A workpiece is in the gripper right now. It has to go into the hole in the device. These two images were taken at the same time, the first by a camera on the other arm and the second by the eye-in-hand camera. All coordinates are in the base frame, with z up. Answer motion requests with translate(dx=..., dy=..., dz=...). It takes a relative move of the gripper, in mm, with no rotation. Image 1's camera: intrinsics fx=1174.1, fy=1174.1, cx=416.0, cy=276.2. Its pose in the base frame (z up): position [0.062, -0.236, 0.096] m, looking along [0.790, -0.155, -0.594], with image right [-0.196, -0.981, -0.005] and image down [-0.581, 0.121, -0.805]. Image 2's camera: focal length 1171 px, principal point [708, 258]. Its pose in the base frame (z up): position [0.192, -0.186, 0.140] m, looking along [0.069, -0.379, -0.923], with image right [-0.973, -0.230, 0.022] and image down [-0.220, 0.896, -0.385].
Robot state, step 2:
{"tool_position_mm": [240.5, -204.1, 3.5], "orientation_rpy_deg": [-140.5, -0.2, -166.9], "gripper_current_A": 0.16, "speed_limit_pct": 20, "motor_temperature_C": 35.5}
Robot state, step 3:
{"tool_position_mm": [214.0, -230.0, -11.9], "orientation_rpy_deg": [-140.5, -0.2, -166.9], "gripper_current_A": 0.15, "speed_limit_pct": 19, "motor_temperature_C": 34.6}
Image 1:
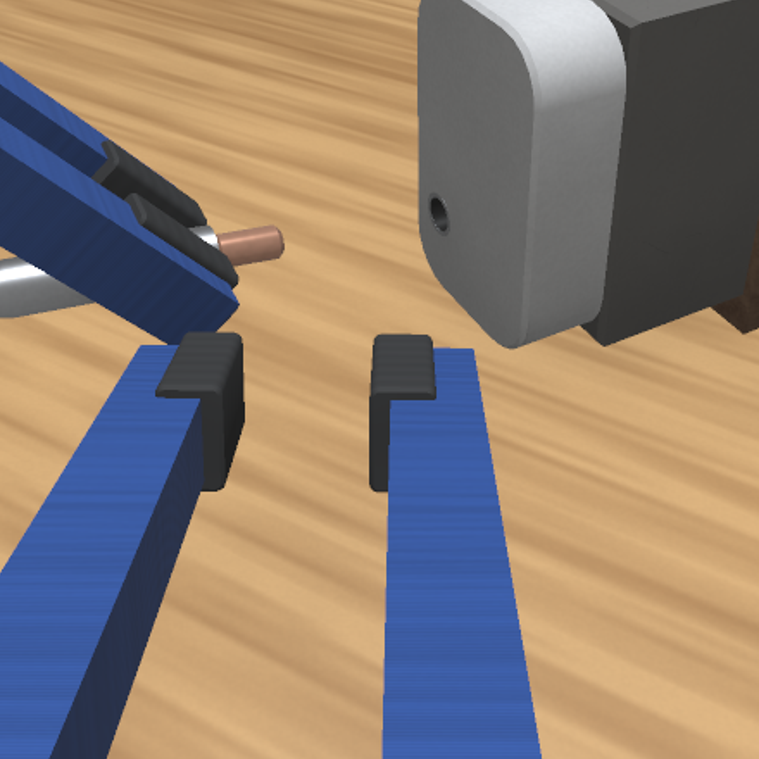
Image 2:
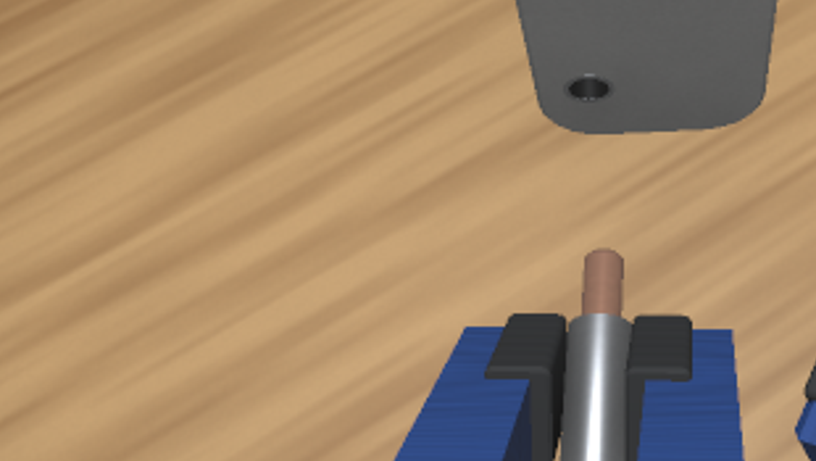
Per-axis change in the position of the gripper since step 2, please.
[-26.5, -25.9, -15.4]
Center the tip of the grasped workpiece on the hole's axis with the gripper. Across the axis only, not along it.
translate(dx=1.6, dy=0.5, dz=-5.5)
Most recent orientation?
[-140.5, -0.2, -166.9]
